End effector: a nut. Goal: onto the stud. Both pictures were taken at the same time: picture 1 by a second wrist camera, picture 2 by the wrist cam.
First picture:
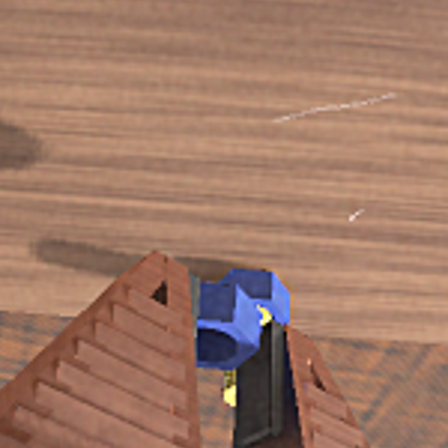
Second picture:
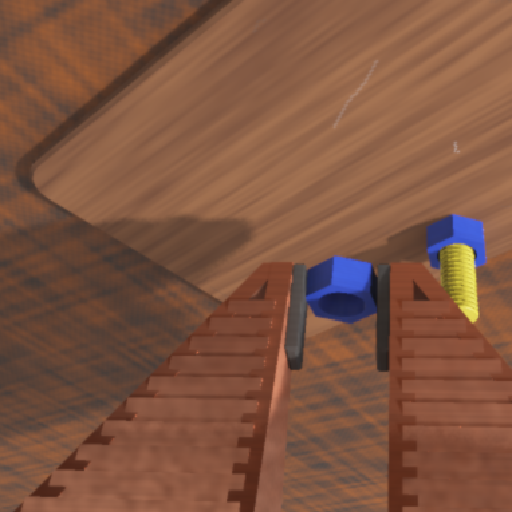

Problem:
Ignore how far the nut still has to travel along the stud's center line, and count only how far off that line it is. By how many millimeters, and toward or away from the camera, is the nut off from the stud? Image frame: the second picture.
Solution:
14.7 mm toward the camera.
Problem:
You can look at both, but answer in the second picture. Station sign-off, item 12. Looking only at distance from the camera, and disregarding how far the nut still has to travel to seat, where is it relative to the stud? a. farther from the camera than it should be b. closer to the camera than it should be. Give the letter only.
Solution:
b
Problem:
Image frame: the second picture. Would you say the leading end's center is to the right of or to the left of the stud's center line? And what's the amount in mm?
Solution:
17.9 mm left
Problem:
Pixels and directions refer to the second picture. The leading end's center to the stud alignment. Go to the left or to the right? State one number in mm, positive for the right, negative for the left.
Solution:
17.9
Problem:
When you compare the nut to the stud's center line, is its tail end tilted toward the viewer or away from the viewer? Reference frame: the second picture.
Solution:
away
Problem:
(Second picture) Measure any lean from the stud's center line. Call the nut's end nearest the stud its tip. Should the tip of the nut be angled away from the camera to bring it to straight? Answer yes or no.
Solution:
yes
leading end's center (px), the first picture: (213, 306)
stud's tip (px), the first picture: (244, 397)
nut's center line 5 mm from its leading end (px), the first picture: (207, 344)
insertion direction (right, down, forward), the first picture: [0.06, -0.76, 0.65]
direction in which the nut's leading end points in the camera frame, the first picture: [0.12, -0.77, 0.63]
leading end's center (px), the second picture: (344, 275)
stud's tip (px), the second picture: (460, 317)
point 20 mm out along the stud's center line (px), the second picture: (466, 433)
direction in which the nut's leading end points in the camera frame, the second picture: [0.07, -0.80, 0.60]
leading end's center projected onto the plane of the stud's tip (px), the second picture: (344, 262)
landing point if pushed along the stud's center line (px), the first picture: (214, 290)
